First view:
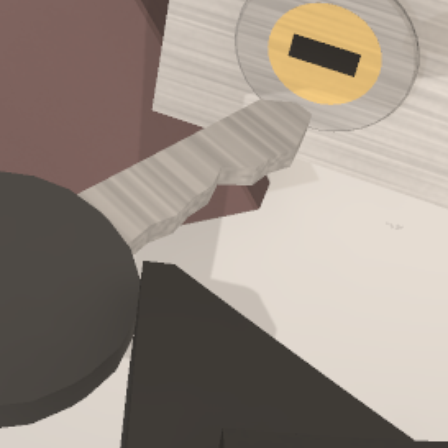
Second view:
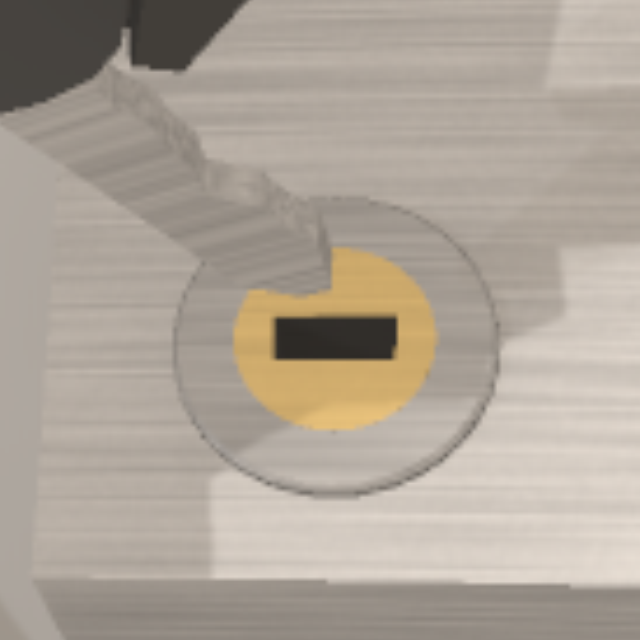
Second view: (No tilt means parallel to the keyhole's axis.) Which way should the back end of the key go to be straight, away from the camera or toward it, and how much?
Toward the camera, 5 degrees.
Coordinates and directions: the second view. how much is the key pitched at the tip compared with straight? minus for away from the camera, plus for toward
+5°
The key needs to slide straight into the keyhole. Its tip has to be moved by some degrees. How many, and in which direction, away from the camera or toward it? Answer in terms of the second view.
5 degrees, away from the camera.
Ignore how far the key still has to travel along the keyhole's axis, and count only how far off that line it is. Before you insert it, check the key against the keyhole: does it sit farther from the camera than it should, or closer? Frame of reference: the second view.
Closer
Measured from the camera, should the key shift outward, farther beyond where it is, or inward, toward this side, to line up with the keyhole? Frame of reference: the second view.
Outward
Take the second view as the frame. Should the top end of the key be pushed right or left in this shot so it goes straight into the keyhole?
Right.
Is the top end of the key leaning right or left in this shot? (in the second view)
Left.
